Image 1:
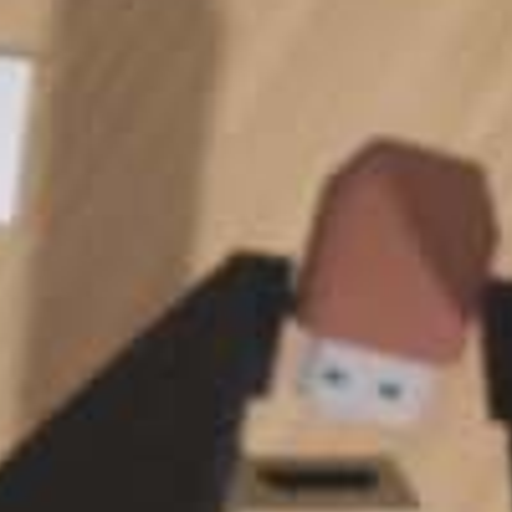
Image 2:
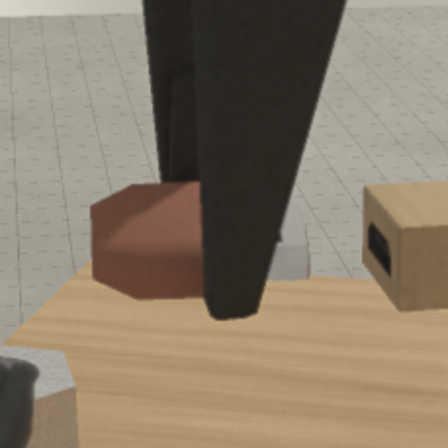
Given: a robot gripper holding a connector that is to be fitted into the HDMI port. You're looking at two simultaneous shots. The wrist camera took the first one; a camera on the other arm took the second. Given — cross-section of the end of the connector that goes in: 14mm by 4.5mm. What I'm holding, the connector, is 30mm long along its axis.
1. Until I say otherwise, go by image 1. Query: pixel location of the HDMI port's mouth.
[321, 480]
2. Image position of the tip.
[352, 408]
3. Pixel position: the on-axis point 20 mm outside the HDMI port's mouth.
[351, 323]
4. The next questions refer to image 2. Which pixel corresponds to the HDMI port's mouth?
[379, 246]
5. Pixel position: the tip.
[305, 236]
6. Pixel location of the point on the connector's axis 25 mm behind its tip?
[126, 241]
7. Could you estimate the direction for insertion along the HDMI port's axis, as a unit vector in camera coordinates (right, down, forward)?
[0.97, -0.08, 0.22]
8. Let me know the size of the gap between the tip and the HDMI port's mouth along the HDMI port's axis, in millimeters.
10.5 mm
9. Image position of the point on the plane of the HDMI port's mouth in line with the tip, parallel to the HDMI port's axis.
[377, 232]
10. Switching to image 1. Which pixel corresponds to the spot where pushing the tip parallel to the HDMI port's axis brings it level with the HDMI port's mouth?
[336, 489]
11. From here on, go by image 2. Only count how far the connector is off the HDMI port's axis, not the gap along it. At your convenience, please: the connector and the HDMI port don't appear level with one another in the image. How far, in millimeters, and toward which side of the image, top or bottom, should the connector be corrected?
Toward the bottom, 2.1 mm
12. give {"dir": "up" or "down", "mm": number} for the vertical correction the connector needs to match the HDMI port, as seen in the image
{"dir": "down", "mm": 2.1}
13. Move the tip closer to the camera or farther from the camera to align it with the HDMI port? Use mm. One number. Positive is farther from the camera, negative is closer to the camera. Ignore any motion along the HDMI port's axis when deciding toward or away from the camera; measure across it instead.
-0.7
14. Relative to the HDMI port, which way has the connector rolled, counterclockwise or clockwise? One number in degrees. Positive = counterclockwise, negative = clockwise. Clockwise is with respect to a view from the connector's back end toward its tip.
-20
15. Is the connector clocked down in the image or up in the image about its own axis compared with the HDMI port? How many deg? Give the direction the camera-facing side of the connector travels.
Down, 20°
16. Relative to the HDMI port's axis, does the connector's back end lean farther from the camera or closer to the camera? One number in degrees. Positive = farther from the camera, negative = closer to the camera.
5
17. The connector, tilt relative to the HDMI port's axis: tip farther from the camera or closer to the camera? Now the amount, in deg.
Closer, 5°
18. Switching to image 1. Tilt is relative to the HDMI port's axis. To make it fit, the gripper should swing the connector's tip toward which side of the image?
Right
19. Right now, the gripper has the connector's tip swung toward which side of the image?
Left
